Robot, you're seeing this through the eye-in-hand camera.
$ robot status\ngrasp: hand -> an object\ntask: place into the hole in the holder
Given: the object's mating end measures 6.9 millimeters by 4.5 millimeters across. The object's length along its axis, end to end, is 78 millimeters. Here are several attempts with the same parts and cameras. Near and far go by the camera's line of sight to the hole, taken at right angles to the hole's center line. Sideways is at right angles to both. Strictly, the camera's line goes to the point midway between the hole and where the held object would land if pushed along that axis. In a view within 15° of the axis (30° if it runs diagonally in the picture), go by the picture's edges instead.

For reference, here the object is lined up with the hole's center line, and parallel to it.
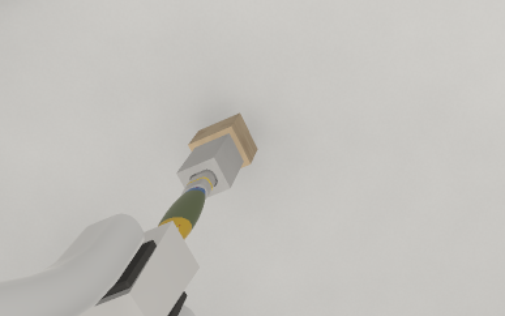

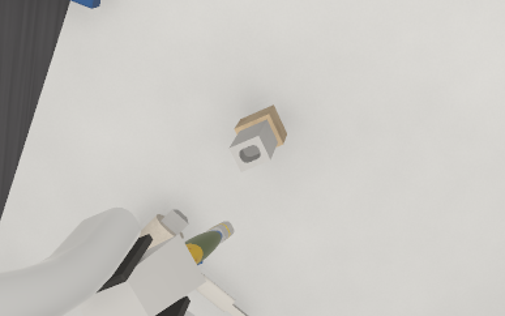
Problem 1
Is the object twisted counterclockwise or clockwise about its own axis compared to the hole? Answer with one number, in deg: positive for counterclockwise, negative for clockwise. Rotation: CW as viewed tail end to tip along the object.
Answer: 4.2

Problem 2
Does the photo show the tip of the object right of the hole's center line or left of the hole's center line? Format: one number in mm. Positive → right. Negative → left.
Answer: 2.9

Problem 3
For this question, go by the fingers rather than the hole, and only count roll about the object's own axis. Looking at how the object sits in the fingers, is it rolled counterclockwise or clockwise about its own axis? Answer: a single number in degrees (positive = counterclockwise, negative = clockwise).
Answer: 4.1

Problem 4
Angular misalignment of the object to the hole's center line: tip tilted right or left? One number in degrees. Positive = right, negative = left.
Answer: 8.8

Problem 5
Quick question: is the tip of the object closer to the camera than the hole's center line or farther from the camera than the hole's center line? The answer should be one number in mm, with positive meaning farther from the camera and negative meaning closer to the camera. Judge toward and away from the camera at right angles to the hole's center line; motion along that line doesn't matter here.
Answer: 3.6

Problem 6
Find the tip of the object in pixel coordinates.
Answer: (222, 230)

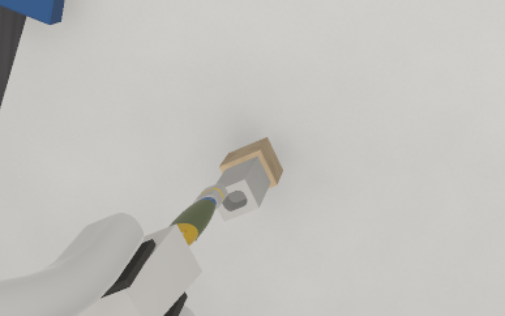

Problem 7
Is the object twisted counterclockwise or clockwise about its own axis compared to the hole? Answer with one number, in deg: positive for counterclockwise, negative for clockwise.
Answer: 0.0

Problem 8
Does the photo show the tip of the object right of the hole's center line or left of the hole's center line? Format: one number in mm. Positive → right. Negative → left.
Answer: -5.6

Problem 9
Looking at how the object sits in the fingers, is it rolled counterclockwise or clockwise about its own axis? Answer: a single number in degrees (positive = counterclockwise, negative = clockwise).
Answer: 0.1

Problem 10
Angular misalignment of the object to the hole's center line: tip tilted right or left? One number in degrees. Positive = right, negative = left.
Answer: 2.5

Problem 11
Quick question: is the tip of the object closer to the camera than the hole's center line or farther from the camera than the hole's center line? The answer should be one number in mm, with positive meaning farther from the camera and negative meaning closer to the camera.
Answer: -4.0

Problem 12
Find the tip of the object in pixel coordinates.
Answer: (215, 192)

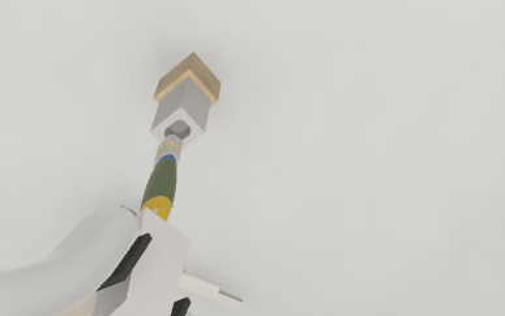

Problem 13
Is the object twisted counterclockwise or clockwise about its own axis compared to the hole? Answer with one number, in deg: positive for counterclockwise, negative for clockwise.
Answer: 6.8

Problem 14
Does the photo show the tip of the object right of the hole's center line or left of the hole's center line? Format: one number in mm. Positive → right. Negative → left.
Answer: -1.0

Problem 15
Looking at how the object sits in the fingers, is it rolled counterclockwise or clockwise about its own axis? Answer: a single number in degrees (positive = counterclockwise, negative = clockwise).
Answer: 20.3

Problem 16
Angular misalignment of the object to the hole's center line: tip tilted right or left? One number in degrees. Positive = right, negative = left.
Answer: -0.9

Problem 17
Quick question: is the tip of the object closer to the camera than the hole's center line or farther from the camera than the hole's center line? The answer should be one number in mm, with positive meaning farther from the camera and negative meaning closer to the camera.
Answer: -1.1

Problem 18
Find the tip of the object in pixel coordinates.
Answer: (170, 145)
